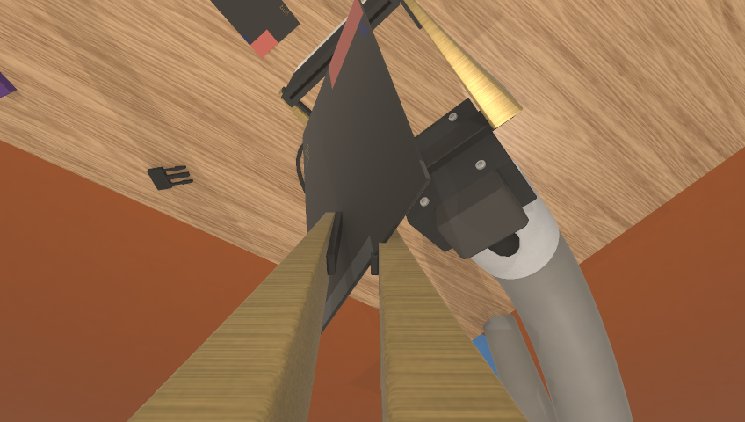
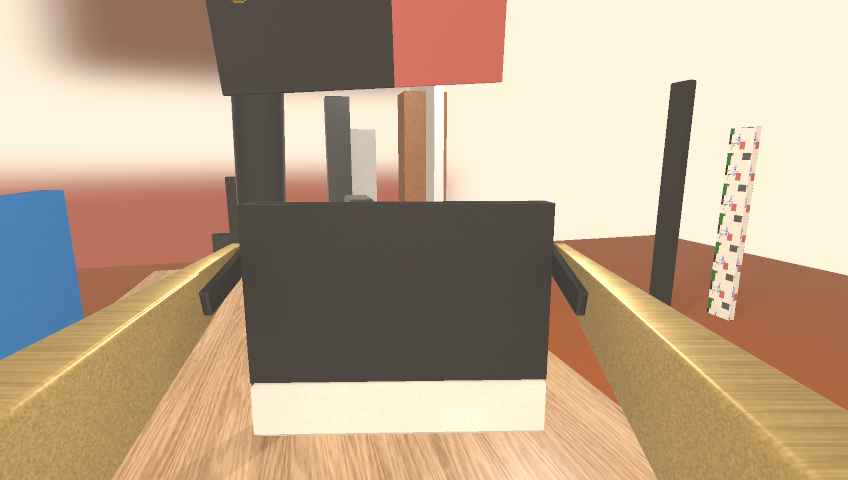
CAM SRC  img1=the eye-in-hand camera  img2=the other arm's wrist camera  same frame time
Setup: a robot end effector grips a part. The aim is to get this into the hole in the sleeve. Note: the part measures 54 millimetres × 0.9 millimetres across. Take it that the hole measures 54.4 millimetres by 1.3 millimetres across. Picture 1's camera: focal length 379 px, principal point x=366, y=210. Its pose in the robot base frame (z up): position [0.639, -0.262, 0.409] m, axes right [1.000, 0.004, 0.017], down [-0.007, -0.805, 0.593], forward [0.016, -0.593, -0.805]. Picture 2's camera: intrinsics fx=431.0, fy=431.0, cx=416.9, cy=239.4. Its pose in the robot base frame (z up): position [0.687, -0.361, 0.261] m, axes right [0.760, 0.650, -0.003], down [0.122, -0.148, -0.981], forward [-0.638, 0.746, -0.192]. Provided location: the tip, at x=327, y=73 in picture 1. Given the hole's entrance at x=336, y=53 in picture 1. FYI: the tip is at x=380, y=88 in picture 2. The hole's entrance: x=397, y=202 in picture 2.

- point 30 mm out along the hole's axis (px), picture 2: x=395, y=36

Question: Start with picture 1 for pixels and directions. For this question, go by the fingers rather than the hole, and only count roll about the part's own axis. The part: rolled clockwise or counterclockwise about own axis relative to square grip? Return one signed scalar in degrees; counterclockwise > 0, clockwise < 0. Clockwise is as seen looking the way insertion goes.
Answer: -25
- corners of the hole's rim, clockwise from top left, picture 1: x=290, y=96, x=387, y=2, x=389, y=5, x=292, y=98
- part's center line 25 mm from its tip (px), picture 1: x=332, y=112
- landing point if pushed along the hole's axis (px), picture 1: x=331, y=58

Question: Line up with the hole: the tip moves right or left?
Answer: right

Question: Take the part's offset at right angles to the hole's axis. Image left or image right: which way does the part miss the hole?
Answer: Image left
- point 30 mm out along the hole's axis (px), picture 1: x=331, y=76

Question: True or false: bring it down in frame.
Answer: False
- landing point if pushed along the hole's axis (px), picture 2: x=382, y=202

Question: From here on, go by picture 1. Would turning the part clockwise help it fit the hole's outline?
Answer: Yes.

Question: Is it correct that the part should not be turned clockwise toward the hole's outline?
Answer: No

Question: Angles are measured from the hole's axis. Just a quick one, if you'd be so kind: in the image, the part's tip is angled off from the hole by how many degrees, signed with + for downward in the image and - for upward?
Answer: -11°

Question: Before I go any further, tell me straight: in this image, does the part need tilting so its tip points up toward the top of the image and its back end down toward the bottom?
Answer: No
